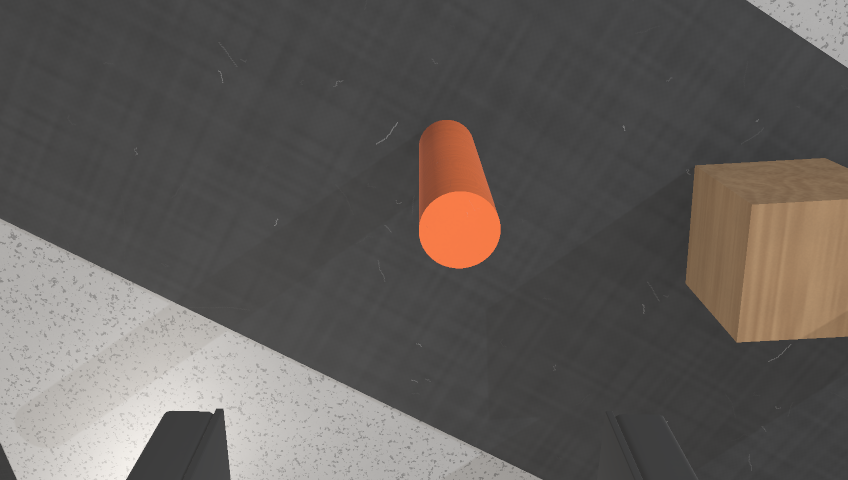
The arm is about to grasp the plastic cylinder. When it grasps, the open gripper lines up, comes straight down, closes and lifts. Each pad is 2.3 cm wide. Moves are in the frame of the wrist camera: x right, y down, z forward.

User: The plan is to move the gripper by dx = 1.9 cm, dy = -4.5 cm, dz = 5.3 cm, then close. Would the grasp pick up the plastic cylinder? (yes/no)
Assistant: no

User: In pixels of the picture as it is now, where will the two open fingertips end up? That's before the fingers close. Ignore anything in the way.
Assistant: (344, 242) and (619, 244)

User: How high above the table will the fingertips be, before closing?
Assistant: 11.3 cm
